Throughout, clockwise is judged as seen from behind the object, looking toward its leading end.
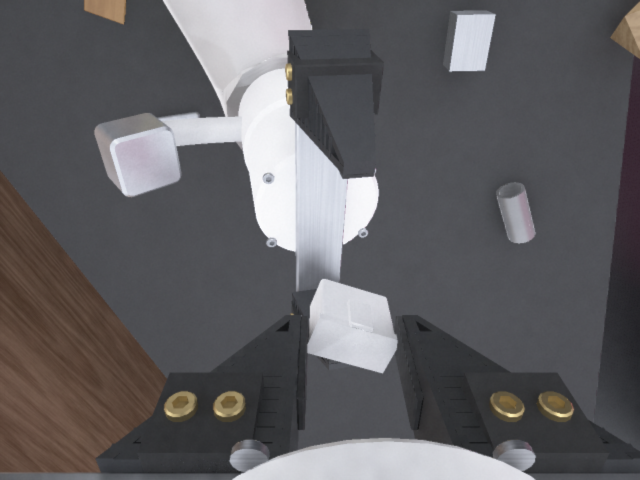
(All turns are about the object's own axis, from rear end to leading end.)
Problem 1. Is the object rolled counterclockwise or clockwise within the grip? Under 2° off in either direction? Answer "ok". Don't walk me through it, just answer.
clockwise
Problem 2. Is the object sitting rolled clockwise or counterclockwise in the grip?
clockwise
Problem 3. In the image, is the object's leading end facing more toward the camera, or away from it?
away
